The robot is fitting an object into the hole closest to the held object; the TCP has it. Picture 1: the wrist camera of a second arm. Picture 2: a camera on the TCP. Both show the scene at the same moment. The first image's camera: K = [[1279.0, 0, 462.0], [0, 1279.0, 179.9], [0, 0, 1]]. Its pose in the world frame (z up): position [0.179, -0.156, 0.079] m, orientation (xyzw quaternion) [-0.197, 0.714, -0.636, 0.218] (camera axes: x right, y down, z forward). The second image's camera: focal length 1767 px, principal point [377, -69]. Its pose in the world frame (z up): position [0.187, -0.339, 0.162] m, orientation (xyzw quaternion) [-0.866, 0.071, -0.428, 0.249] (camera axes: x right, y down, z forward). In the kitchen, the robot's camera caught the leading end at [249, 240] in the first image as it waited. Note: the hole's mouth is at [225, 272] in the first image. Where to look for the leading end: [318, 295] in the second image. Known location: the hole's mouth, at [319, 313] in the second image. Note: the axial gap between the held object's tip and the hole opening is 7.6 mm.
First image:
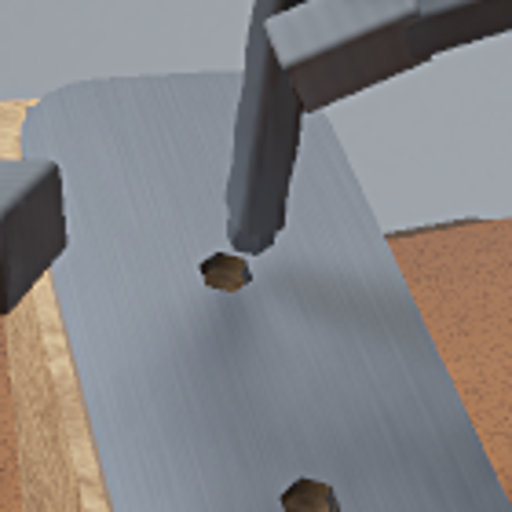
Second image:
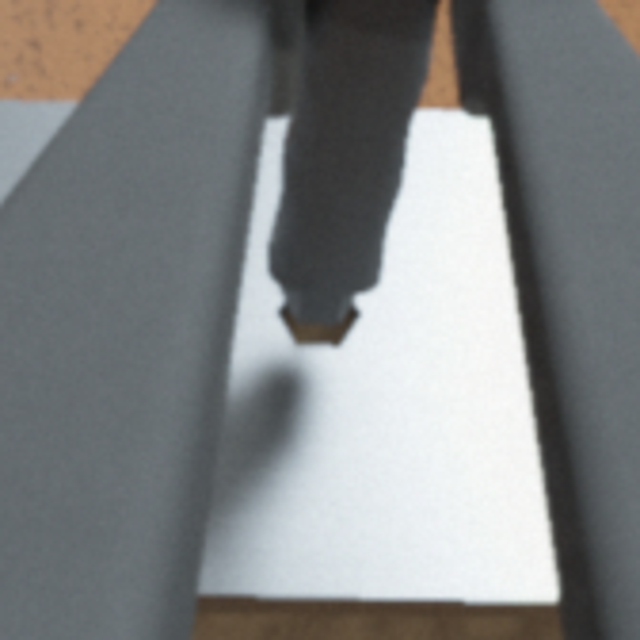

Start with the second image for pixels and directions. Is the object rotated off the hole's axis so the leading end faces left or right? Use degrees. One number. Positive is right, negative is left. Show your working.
Leading end at [318, 295]
30 mm back along its center line: [354, 102]
If it were straight, that would be at [324, 105]
The difference has a component of 29.2 px right
At about 11.54 px/mm, that's 29.2 / 11.54 = 2.5 mm
Its tail end leans asin(2.5 / 30) = 5° that way, so its leading end points left
Answer: -5

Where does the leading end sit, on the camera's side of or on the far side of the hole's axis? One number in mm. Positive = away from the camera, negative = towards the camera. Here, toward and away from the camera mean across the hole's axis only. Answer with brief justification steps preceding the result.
The second image: leading end at [318, 295], hole at [319, 313]
The first image: leading end at [249, 240], hole at [225, 272]
Let g be the gap along the axis, d the offset away from the second image's camera, and s the offset to the right in the second image
s ≈ -0.2 mm
In the second image it looks 1.7 mm out along the axis: 0.53 g + 0.85 d = 1.7
In the first image it looks 5.8 mm out along the axis: 0.66 g - 0.31 d + 0.68 s = 5.8
Solving: g = 7.7 mm, d = -2.8 mm
Answer: -2.8
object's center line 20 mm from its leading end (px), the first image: [265, 143]
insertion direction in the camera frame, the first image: [-0.27, 0.70, 0.67]
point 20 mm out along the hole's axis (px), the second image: [323, 198]
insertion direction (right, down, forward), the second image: [-0.04, 0.69, 0.72]
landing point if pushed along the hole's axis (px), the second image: [316, 336]
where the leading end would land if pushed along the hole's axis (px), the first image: [242, 271]
